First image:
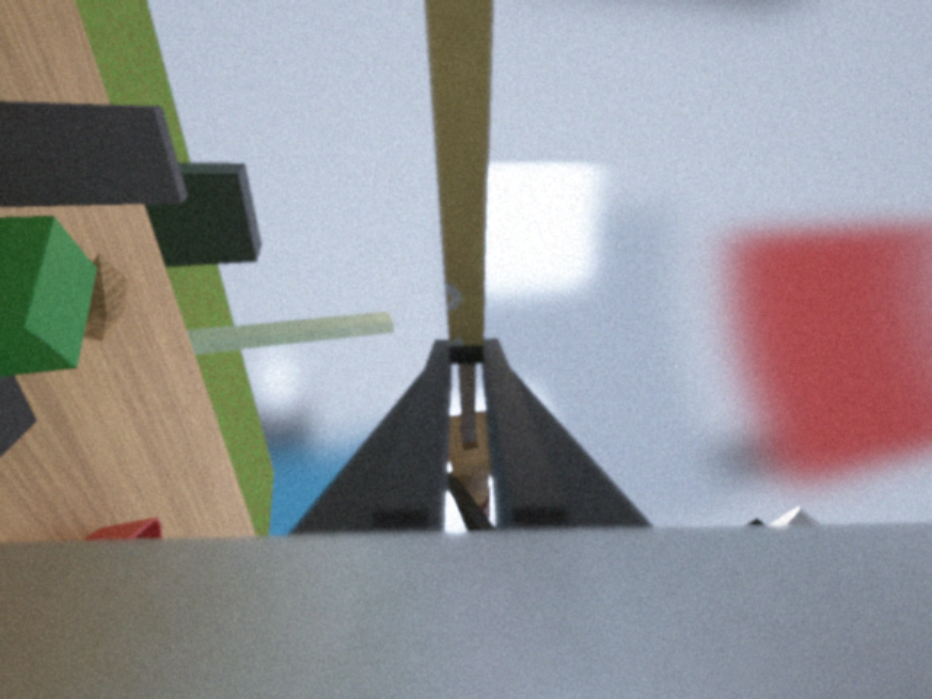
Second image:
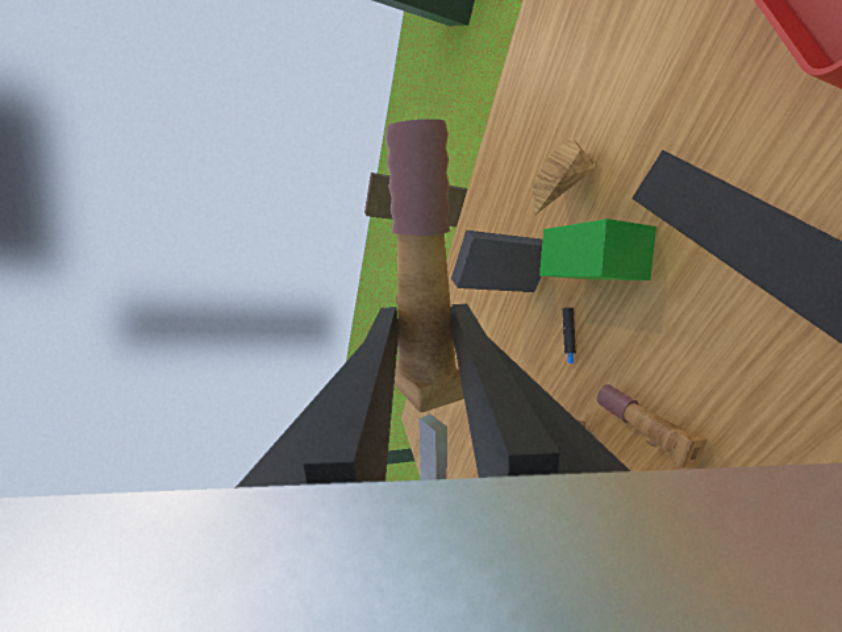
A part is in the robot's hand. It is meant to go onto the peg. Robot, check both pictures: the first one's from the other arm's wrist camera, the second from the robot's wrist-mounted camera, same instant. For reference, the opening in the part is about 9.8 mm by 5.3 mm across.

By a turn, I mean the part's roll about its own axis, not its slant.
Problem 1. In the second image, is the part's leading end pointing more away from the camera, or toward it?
away
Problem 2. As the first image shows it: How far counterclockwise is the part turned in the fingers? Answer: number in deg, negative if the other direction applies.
-26
